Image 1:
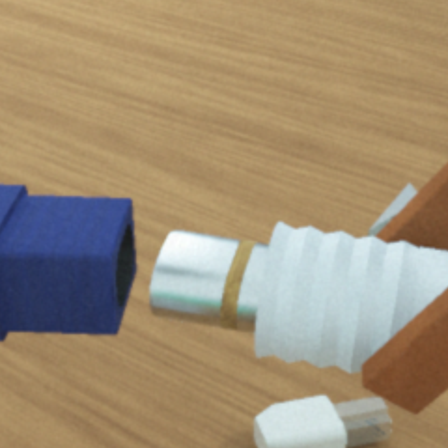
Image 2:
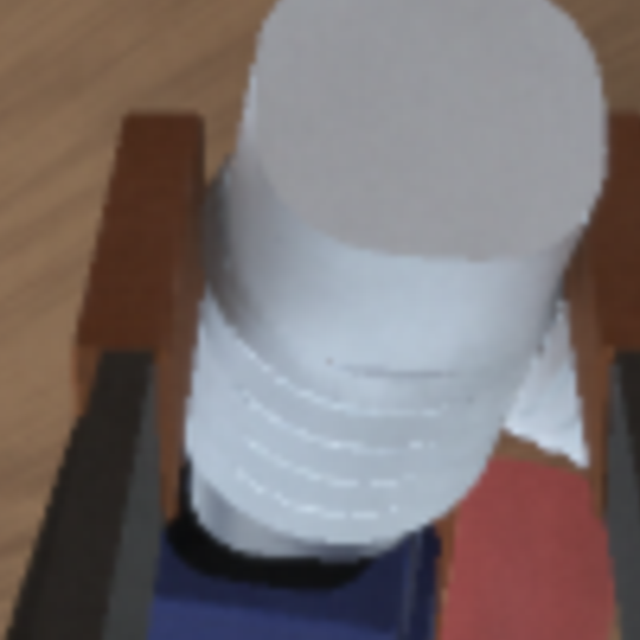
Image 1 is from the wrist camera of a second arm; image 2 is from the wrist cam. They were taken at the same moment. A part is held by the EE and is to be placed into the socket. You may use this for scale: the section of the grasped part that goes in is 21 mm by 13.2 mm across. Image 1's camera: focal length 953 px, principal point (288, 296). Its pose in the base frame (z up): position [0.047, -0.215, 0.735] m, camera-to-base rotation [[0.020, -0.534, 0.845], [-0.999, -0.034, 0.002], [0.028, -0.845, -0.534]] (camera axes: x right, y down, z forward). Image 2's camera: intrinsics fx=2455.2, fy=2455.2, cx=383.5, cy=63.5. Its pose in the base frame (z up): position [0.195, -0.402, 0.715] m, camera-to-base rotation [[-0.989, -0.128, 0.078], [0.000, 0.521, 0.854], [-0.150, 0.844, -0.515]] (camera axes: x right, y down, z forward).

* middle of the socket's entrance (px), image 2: (273, 518)
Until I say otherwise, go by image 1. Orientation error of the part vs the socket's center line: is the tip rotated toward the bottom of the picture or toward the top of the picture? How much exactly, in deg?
up, 7°
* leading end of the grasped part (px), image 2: (302, 492)
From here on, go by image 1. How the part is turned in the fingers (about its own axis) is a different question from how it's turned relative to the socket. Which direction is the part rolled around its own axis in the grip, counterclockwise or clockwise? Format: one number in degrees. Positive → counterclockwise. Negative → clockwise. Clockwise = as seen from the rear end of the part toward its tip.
0
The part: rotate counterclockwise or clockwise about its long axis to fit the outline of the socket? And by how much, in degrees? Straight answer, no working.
clockwise, 9°
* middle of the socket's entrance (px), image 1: (125, 264)
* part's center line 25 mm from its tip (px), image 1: (283, 292)
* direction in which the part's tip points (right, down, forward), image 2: [-0.16, 0.54, 0.83]
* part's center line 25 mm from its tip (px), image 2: (341, 374)
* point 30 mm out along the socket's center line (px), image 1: (269, 269)
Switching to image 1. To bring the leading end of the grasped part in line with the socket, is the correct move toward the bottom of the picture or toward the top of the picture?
up
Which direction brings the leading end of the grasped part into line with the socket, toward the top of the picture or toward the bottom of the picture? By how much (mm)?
up, 1.3 mm
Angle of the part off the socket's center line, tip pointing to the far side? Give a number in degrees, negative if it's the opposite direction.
6
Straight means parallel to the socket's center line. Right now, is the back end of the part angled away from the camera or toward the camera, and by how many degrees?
Toward the camera, 6 degrees
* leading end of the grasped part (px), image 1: (163, 272)
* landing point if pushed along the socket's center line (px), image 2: (305, 525)
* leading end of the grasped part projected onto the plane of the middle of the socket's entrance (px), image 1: (122, 271)
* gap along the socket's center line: 8.4 mm
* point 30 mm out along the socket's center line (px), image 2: (259, 389)
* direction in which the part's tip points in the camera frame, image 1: [-0.98, -0.16, 0.10]
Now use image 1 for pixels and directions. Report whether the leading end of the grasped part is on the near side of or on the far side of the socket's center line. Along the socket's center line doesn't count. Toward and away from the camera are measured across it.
near side
